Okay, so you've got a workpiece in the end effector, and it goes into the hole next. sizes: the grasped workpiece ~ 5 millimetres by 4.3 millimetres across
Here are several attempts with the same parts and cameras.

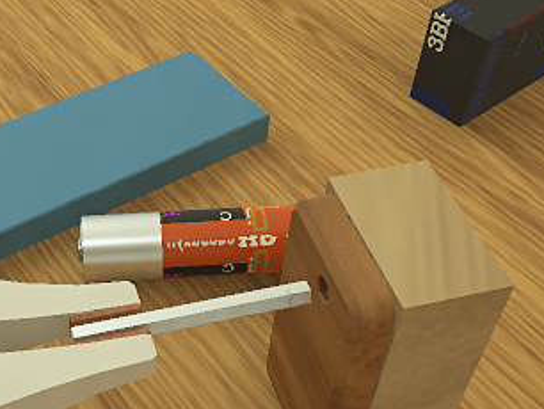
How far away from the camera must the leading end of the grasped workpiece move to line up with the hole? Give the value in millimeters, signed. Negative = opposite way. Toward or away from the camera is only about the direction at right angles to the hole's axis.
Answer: 0.0
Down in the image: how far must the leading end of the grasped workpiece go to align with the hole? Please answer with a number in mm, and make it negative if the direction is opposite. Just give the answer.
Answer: 0.0
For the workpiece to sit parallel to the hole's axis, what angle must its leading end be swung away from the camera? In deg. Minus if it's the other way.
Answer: 0.0

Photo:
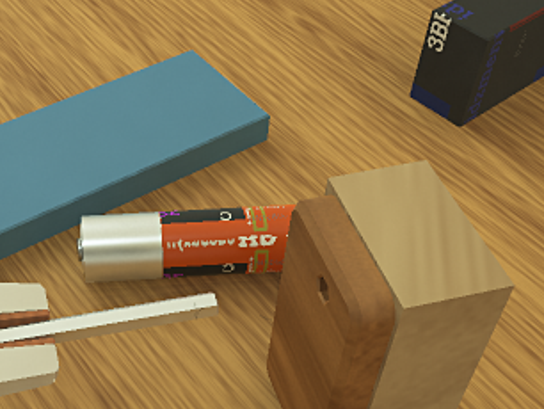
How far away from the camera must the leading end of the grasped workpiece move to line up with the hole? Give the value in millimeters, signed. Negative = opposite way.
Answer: -4.3
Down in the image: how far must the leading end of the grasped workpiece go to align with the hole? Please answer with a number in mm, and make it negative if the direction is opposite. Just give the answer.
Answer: 1.4
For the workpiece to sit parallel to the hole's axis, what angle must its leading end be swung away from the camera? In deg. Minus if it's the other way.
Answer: 0.4

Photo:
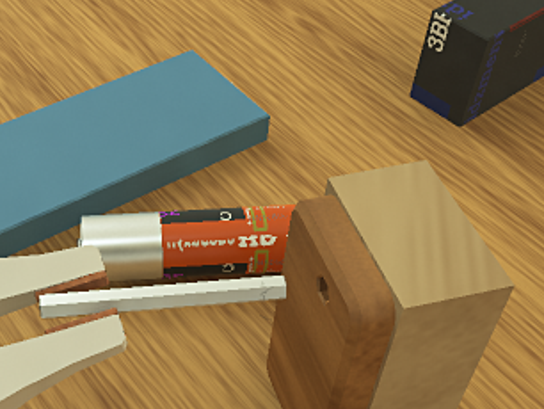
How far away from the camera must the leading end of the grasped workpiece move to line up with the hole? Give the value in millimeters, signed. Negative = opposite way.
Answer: 2.1
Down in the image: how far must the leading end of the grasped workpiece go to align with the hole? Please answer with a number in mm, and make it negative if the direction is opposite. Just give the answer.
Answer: 1.8
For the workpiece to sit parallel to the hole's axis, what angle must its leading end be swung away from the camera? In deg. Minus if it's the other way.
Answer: 5.0

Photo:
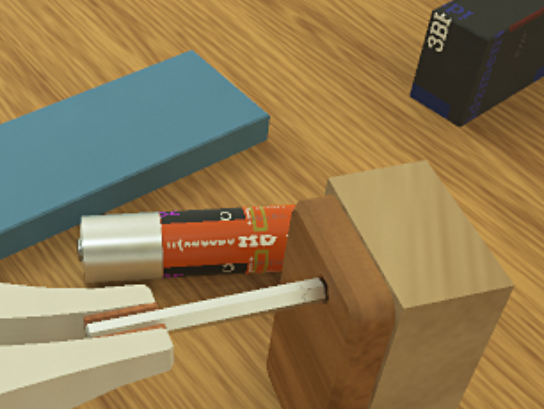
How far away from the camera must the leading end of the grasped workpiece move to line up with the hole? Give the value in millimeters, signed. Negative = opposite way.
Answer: -0.1
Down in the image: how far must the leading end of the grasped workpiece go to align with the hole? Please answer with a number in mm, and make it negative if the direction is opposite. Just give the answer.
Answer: 0.0
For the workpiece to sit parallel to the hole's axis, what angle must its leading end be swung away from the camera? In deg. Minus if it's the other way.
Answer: -3.4
